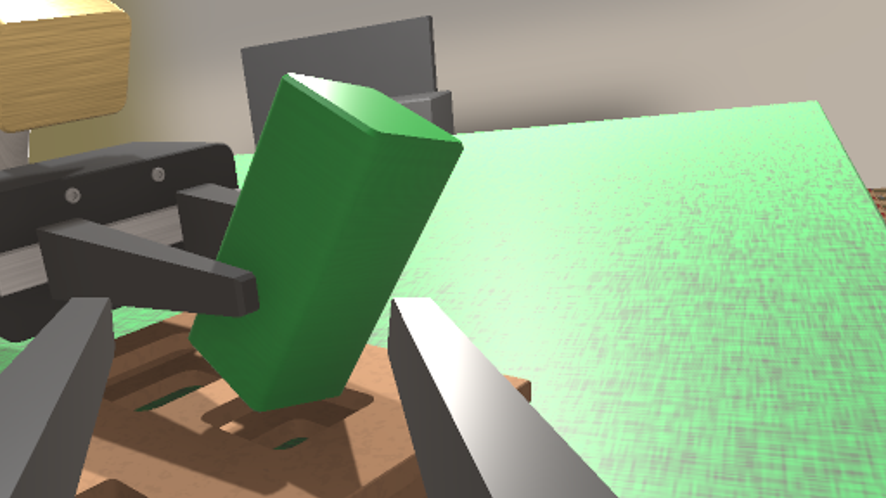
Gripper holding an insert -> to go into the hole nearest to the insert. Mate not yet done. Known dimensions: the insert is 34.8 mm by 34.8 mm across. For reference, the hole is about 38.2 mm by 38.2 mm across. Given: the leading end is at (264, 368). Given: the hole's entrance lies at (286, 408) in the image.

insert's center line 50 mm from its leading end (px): (331, 211)
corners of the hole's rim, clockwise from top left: (193, 418), (289, 371), (381, 397), (281, 453)
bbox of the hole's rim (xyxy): [193, 371, 381, 453]
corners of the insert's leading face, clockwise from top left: (187, 340), (271, 330), (339, 395), (254, 413)
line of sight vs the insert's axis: 59 degrees
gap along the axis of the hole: 12.0 mm
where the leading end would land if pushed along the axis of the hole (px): (270, 406)
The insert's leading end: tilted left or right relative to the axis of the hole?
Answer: left
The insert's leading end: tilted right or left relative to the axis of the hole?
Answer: left
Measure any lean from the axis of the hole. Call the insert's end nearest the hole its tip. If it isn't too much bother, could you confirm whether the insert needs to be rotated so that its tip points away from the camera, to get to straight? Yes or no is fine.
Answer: No
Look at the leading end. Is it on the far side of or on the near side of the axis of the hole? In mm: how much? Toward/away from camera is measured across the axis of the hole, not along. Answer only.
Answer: far side, 2.7 mm
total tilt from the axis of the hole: 30 degrees
